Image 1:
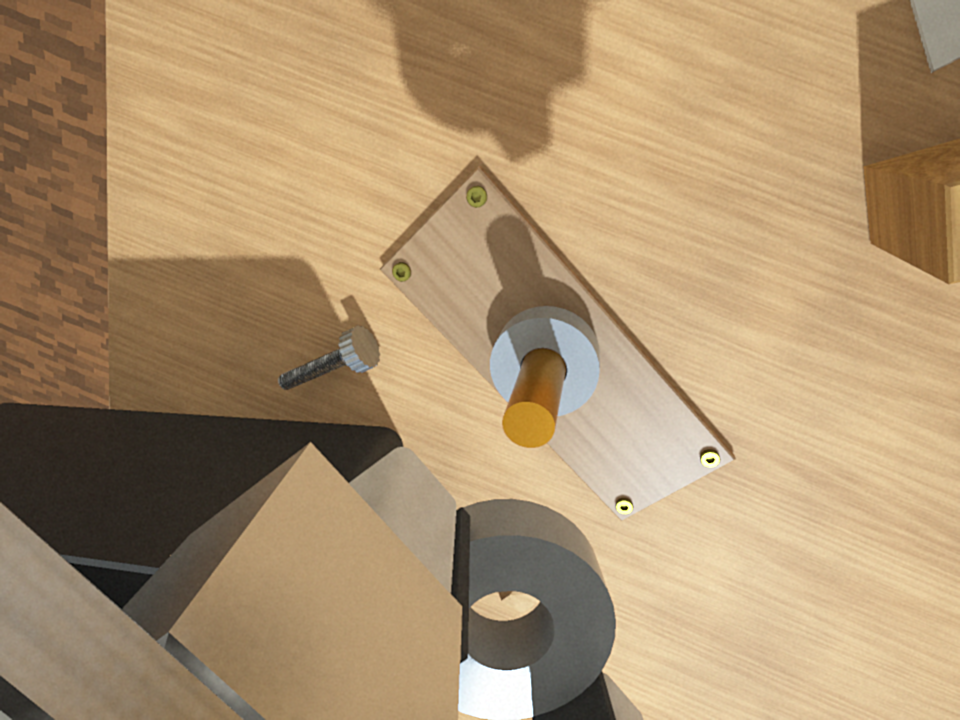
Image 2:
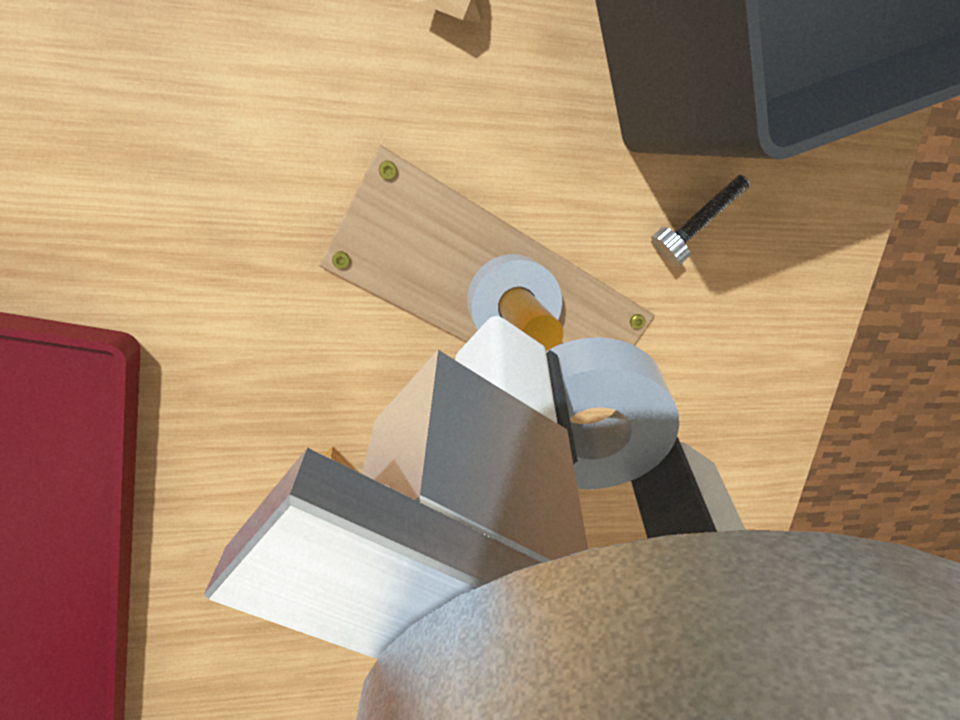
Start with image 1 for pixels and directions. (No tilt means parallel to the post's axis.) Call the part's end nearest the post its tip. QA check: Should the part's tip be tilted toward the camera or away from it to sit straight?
The tip should be tilted 12.9° toward the camera.

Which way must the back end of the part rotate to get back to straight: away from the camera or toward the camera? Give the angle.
Away from the camera, 12.9°

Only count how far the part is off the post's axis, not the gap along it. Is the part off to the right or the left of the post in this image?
The right

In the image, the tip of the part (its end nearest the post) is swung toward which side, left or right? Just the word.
left

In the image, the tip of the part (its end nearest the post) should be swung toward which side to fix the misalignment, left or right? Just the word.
right

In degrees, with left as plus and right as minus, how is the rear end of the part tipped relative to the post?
-11.0°

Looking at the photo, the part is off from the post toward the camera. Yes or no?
No

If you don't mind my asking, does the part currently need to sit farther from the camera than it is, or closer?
closer

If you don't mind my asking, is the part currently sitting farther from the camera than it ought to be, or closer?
farther
